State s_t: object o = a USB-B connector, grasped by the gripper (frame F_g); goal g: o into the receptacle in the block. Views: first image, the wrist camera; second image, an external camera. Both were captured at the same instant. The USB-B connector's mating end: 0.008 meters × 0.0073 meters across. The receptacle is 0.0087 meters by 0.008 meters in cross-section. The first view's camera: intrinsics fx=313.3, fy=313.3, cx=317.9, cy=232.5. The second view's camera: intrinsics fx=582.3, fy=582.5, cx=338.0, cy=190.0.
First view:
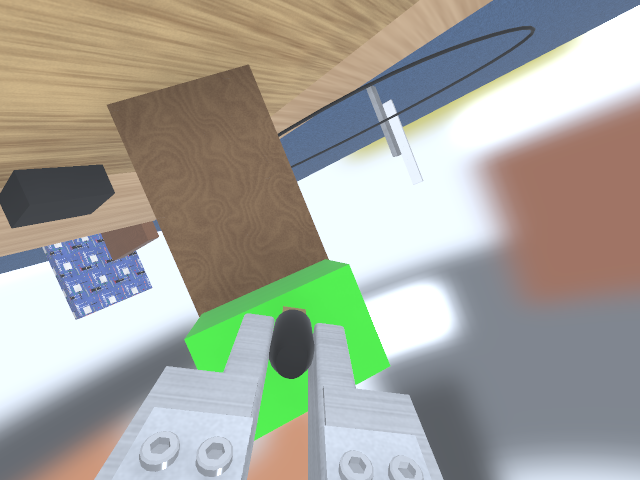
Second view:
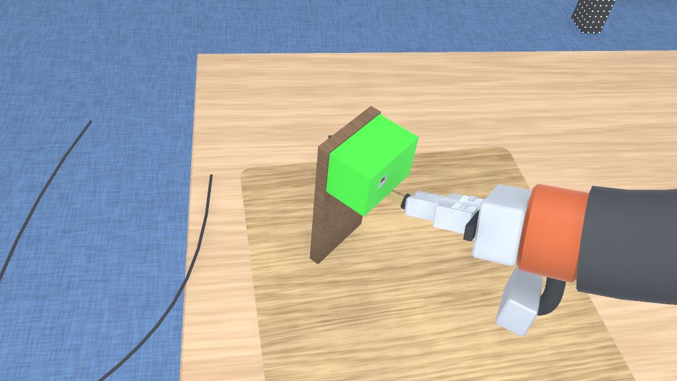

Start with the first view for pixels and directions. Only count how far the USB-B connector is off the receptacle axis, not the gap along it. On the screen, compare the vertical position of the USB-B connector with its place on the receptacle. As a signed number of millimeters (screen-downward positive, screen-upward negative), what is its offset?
-14.1 mm
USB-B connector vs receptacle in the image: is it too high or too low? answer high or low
high
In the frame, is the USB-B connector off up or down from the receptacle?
up
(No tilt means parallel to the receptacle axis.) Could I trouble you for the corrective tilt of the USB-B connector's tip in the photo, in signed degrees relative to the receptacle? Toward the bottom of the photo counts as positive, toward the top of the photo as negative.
+4°
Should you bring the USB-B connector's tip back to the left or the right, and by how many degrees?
The left, 8°
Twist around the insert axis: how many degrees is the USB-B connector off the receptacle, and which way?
31°, clockwise
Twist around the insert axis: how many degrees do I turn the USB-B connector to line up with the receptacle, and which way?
31°, counterclockwise
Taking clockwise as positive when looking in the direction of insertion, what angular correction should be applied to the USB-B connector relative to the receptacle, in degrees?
-31°
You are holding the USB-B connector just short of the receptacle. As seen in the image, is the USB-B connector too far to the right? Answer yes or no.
No
